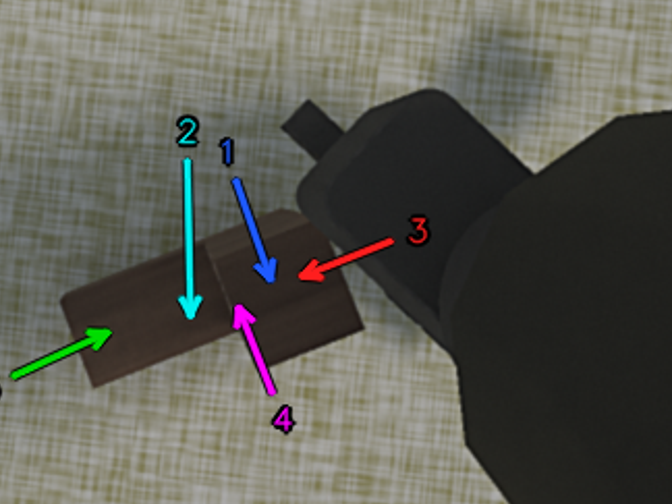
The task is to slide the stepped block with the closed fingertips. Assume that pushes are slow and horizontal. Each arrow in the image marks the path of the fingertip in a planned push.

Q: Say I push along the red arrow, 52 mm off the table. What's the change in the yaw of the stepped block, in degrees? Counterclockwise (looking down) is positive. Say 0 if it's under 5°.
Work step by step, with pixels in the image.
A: The push goes from (390, 241) to (302, 276).
In the image, it goes mostly left.
The center of mass is at (231, 288). Projected to the push's height, it's at (238, 300).
The push's line passes through the center of mass.
Pushing left, through the center of mass, slides it with almost no turn.
Answer: 0
